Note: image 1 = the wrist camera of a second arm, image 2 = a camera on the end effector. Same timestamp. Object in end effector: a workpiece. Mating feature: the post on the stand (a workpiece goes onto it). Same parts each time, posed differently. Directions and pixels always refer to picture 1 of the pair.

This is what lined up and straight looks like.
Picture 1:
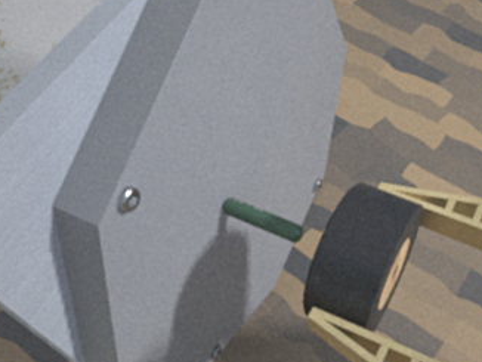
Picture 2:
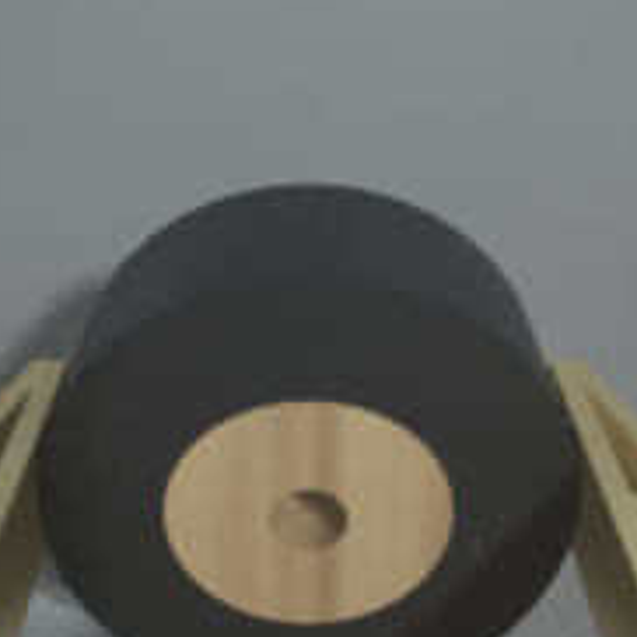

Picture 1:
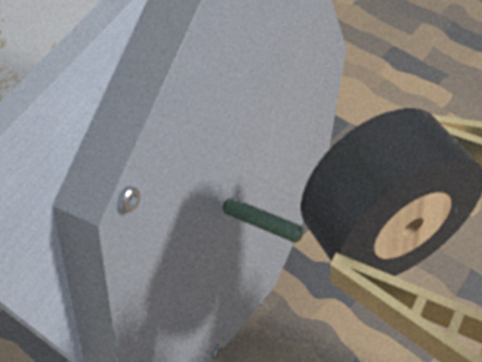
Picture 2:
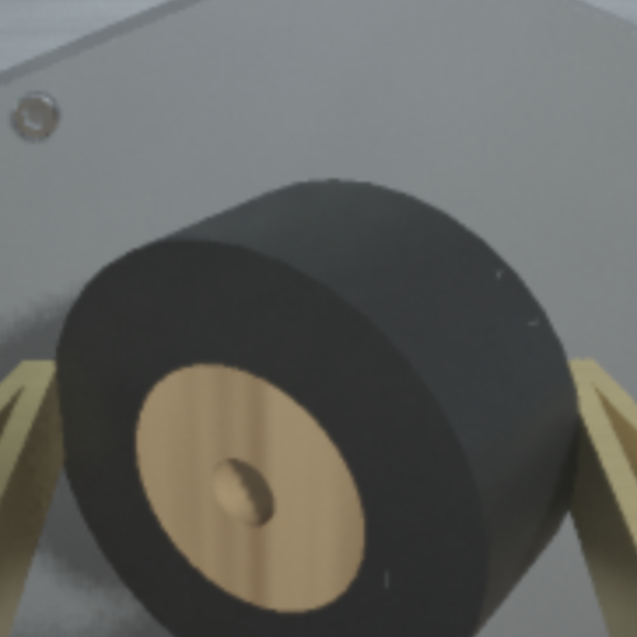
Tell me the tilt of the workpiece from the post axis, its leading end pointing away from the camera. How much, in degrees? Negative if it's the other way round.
21.6
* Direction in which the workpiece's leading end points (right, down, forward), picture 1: [-0.51, -0.73, 0.45]
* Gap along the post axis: 17.7 mm

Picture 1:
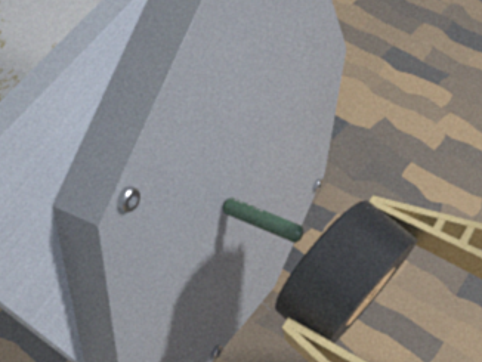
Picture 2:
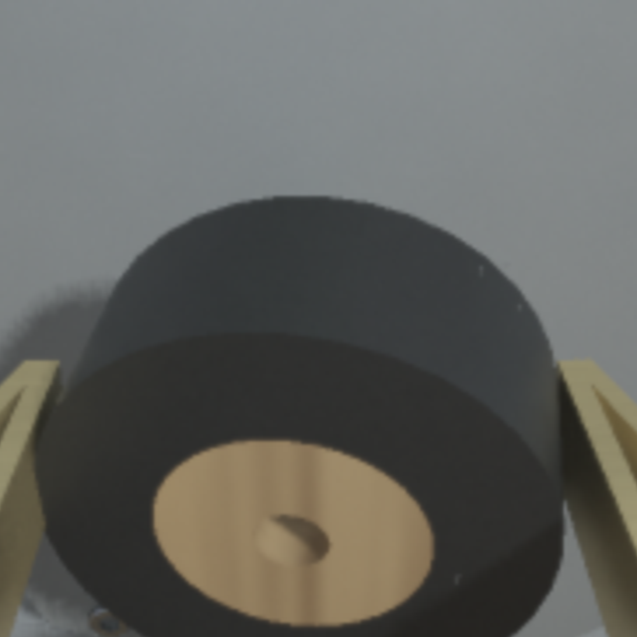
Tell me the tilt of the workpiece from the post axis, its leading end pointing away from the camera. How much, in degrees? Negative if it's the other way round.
-3.0
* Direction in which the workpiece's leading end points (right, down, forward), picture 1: [-0.76, -0.63, 0.15]
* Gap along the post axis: 8.4 mm

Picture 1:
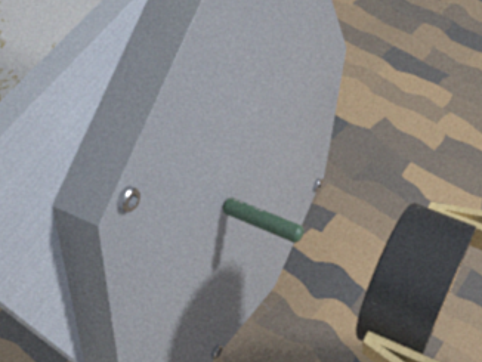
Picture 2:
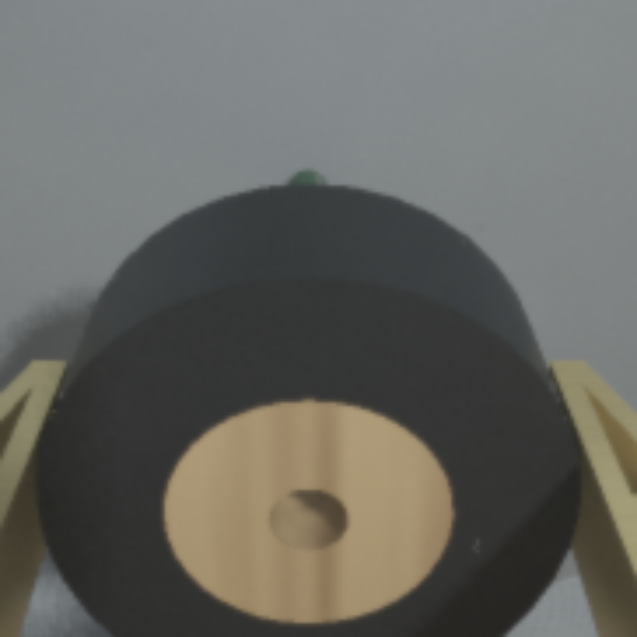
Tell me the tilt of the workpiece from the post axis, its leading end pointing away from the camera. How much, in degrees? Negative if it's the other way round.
0.1
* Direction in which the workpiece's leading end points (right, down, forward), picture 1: [-0.90, -0.38, 0.21]
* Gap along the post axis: 28.5 mm
